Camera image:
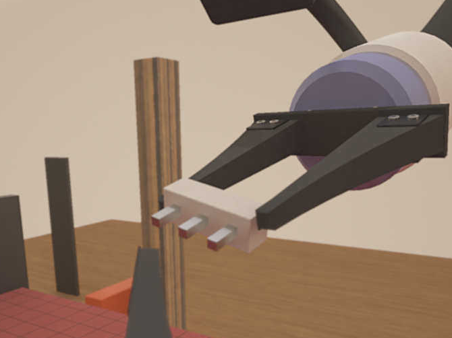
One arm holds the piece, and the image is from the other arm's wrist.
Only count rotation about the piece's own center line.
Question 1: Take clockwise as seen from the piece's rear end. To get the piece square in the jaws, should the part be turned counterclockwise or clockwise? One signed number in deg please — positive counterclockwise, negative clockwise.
-12.6
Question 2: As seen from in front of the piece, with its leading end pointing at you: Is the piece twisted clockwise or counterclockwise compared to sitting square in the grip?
Clockwise
